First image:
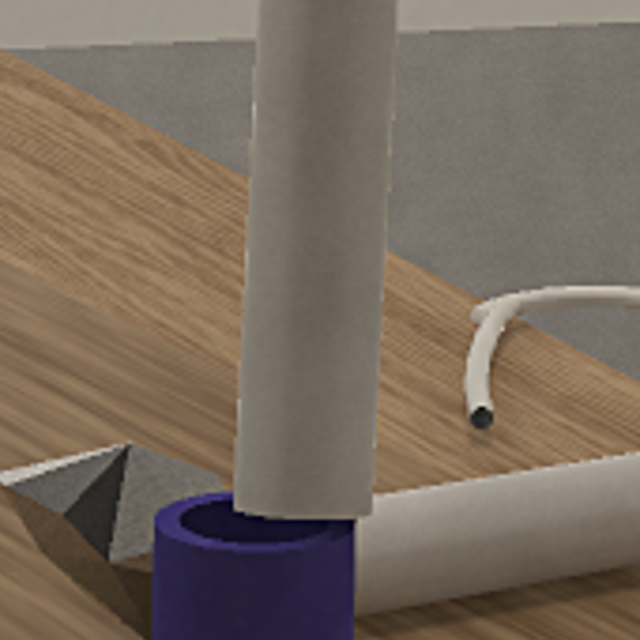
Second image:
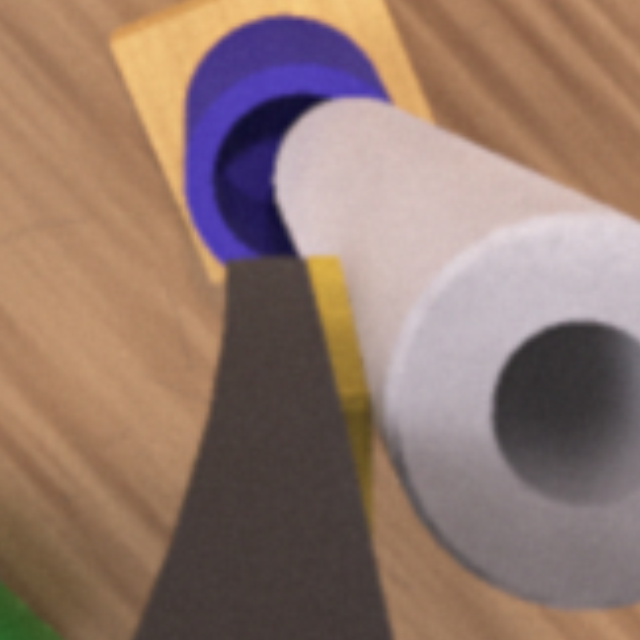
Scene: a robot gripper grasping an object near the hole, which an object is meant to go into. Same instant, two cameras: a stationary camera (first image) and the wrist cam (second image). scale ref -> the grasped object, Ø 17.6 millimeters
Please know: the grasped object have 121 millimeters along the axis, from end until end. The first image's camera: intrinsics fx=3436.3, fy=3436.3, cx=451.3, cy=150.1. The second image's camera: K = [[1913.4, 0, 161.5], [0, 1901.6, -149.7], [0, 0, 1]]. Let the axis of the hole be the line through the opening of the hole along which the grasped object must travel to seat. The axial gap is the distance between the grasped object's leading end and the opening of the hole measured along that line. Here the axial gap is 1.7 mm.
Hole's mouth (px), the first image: (255, 520)
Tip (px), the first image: (302, 510)
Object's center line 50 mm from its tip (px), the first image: (322, 114)
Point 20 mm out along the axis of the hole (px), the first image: (258, 367)
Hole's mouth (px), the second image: (300, 179)
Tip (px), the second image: (356, 179)
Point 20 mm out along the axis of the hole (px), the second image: (313, 231)
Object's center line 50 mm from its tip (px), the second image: (407, 231)
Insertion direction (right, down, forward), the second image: [0.01, -0.09, 1.00]
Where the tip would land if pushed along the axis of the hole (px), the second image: (355, 175)
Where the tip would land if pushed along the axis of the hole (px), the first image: (302, 523)
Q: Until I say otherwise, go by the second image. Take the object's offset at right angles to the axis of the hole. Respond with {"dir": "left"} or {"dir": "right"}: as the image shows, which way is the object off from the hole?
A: {"dir": "right"}
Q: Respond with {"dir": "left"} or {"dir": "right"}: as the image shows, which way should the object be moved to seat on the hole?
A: {"dir": "left"}
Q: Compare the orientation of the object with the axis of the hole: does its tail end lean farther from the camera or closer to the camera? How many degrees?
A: Closer, 10°
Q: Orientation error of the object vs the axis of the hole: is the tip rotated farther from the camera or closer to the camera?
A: Farther
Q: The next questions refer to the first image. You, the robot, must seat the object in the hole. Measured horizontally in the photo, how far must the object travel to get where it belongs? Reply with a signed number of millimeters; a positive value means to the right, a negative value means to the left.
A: -5.9 mm
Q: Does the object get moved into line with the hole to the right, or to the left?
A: left
